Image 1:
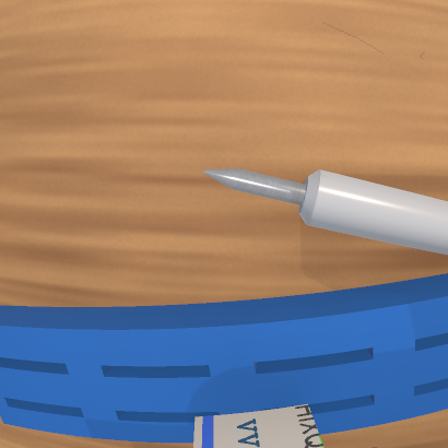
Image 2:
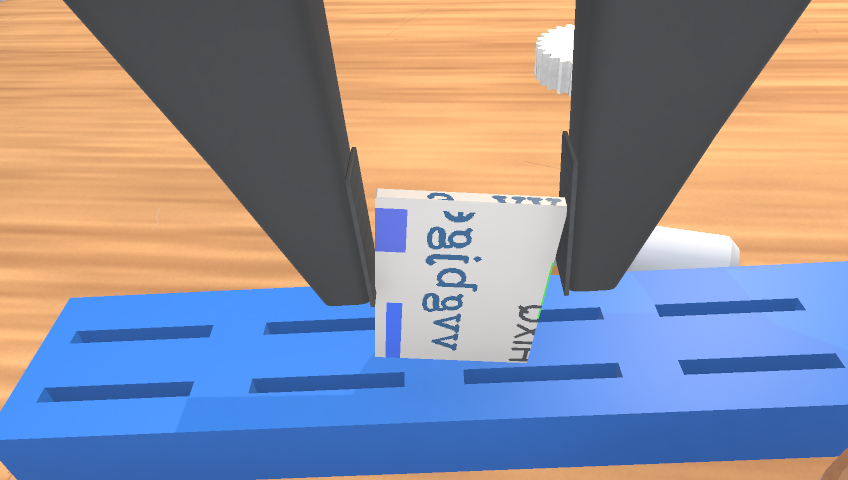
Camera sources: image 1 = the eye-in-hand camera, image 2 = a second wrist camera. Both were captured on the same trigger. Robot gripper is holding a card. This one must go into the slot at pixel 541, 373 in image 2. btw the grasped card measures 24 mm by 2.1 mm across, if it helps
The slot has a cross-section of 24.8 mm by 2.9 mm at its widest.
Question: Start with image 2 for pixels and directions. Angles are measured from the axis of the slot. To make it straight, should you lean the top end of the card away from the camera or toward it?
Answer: away
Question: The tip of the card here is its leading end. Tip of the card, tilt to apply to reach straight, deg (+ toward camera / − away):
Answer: 2.1°
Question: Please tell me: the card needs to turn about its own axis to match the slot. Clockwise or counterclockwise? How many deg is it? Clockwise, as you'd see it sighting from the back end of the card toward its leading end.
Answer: Counterclockwise, 1.3°
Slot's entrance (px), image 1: x=318, y=408
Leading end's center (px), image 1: x=252, y=414
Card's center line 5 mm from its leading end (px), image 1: x=254, y=429
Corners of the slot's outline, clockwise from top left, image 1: x=261, y=409, x=373, y=394, x=374, y=404, x=263, y=419
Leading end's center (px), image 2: x=450, y=355
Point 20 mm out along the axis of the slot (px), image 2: x=551, y=281
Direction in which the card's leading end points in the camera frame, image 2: [-0.05, 0.74, 0.67]
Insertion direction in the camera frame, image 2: [0.05, 0.77, 0.63]
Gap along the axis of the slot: 2.8 mm
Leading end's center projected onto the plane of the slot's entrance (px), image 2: x=451, y=366
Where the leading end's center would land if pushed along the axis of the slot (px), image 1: x=252, y=407
